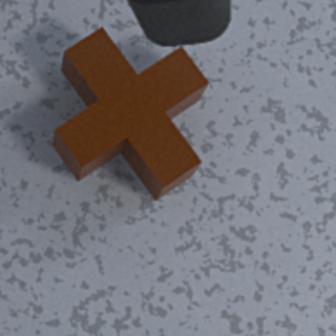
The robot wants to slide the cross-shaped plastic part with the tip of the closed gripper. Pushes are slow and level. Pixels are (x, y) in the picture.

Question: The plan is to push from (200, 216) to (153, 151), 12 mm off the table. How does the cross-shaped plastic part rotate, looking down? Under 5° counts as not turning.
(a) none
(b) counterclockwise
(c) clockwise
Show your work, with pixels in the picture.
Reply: In the picture, it goes mostly up.
The center of mass is at (129, 114).
The push's line passes through the center of mass.
Pushing up, through the center of mass, slides it with almost no turn.
Answer: a
